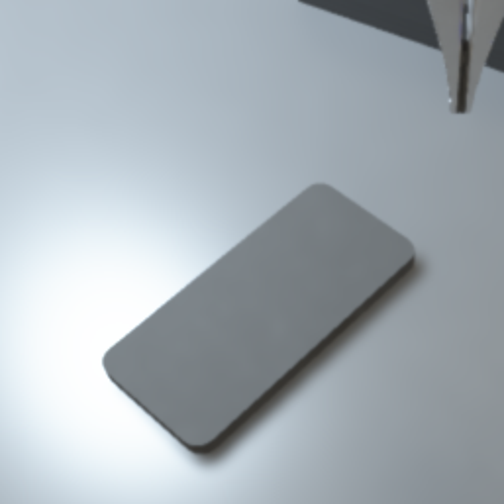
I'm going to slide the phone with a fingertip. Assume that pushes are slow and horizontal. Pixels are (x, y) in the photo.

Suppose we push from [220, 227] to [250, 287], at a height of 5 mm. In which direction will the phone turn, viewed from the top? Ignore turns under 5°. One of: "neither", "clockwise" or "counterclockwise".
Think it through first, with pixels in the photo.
In the photo, it goes mostly down.
The center of mass is at [265, 307].
The push's line passes through the center of mass.
Pushing down, through the center of mass, slides it with almost no turn.
Answer: neither
